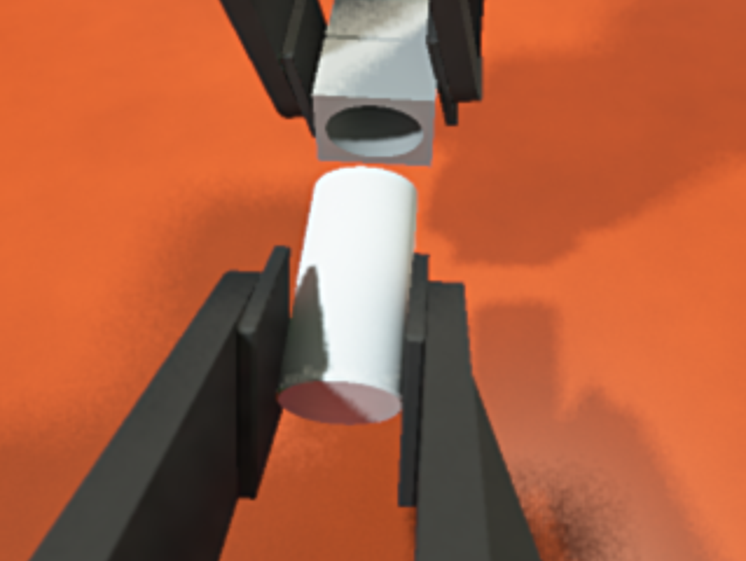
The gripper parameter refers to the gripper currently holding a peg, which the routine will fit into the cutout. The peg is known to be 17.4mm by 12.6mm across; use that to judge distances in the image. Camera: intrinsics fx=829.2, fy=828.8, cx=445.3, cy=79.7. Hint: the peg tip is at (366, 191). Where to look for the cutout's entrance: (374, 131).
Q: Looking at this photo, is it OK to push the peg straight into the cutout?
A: Yes. It's lined up and straight, so push it straight in.

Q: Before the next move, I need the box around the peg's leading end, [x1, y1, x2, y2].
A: [315, 165, 417, 215]

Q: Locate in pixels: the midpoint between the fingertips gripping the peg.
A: (349, 322)

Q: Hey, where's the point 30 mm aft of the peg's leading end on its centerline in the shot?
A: (346, 351)

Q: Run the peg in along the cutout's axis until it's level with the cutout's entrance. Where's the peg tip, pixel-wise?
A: (374, 132)

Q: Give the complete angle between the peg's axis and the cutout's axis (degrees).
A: 0 deg
